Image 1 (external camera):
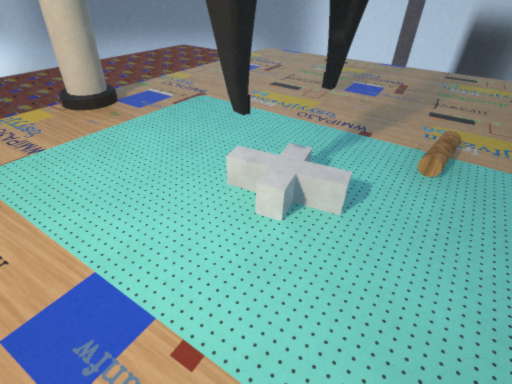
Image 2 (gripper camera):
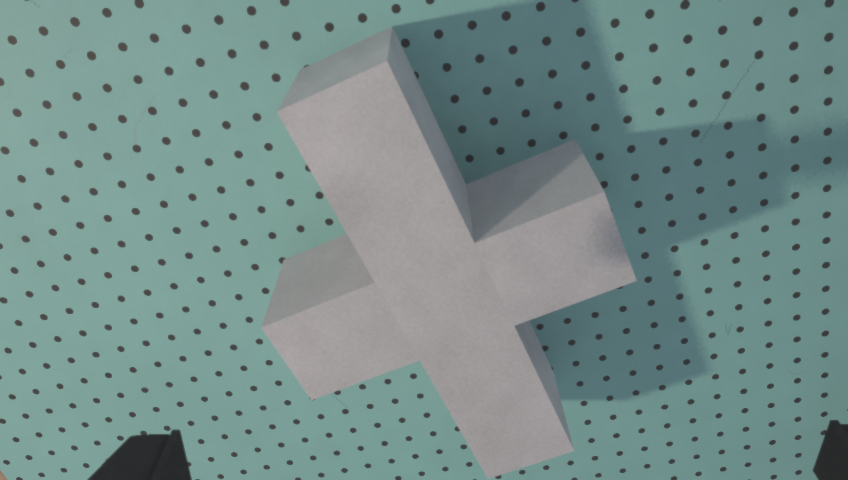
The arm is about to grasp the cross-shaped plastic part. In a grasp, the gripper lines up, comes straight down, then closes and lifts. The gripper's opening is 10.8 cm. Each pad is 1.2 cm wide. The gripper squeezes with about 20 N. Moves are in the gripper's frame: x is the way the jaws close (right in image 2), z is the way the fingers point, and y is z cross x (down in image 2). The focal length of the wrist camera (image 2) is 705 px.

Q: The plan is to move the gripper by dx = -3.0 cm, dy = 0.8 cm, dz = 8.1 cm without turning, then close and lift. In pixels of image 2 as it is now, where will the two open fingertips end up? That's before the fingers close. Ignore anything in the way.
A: [167, 256] and [557, 251]

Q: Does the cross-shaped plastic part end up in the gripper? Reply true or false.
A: false

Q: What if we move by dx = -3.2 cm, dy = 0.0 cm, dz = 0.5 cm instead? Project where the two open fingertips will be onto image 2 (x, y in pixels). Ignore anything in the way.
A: [13, 436] and [625, 428]

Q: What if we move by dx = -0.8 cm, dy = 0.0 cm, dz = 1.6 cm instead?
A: [168, 392] and [736, 384]

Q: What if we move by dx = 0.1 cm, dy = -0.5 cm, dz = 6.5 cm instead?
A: [262, 243] and [698, 237]
